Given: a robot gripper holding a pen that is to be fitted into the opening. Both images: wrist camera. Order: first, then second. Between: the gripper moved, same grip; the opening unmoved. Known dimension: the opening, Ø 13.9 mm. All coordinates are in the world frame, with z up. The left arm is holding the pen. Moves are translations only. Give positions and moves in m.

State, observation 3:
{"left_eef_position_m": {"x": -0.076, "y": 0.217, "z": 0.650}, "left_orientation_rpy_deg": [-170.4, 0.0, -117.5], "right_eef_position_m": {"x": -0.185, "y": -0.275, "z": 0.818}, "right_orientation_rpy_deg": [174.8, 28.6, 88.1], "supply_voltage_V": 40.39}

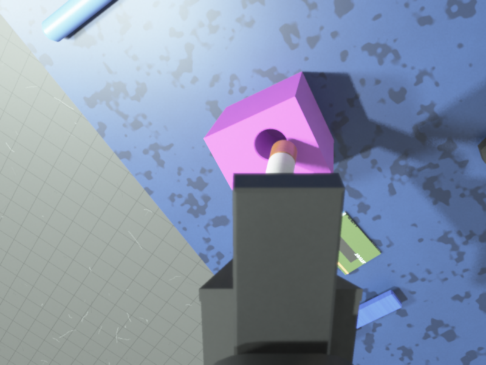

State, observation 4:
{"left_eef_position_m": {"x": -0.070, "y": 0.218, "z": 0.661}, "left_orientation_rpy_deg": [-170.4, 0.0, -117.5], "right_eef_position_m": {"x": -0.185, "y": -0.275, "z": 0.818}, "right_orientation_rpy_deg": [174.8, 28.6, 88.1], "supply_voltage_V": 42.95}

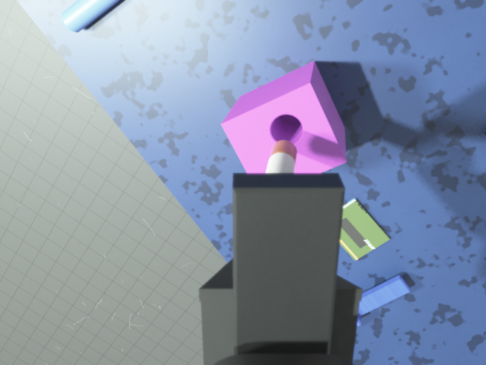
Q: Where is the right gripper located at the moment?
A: {"x": -0.185, "y": -0.275, "z": 0.818}
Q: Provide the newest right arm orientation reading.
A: [174.8, 28.6, 88.1]
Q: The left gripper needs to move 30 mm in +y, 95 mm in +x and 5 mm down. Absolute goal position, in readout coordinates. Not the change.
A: {"x": 0.025, "y": 0.248, "z": 0.656}
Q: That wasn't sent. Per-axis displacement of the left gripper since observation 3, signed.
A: {"x": 0.006, "y": 0.001, "z": 0.011}
